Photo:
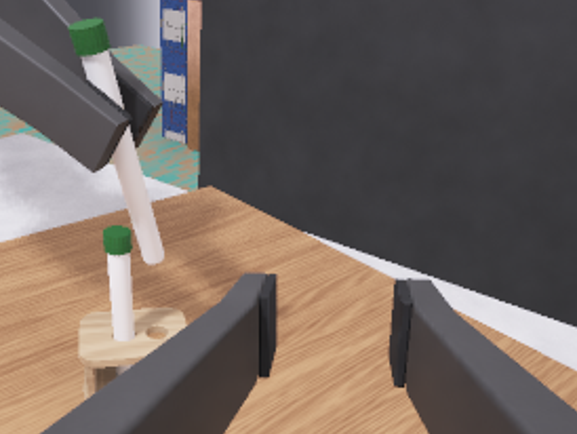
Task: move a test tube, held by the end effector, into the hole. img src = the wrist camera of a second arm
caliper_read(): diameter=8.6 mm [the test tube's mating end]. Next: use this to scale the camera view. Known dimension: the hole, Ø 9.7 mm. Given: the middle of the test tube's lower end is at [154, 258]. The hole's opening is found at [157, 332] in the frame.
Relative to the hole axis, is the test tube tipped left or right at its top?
left
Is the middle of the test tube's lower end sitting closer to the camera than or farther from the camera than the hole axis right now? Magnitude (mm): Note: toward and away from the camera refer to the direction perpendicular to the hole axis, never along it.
0.1 mm closer
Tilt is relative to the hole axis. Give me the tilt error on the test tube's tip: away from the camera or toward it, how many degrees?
Away from the camera, 6°
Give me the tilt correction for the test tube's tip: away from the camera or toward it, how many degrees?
Toward the camera, 6°
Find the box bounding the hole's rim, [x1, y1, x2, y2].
[145, 325, 168, 339]
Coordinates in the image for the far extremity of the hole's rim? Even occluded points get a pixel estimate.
[156, 325]
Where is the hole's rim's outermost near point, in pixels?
[157, 339]
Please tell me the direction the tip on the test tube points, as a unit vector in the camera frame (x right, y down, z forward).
[0.14, 0.74, 0.65]
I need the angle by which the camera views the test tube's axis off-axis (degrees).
56
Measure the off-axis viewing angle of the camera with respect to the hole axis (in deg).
54
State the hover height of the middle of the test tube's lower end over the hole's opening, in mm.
36.2
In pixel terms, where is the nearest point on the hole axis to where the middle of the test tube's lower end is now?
[154, 258]
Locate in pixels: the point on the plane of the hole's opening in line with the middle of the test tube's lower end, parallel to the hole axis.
[156, 332]
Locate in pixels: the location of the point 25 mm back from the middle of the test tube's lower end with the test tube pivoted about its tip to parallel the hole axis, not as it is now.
[152, 199]
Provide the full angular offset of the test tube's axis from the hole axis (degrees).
14
